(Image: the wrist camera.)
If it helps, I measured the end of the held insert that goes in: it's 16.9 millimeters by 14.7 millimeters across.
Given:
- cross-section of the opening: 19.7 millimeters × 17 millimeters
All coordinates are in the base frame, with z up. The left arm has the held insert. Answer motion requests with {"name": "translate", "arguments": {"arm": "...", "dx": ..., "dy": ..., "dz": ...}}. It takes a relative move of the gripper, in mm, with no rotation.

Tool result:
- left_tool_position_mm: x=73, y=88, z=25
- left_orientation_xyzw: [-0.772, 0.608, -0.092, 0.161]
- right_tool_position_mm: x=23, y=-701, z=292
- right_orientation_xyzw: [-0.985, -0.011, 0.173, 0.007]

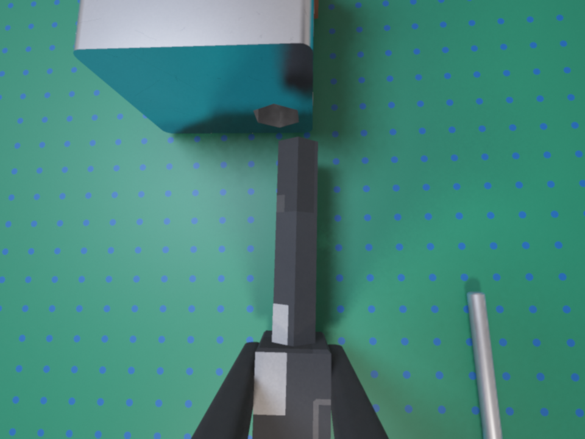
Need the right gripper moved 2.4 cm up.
{"name": "translate", "arguments": {"arm": "right", "dx": 0, "dy": 0, "dz": 24}}
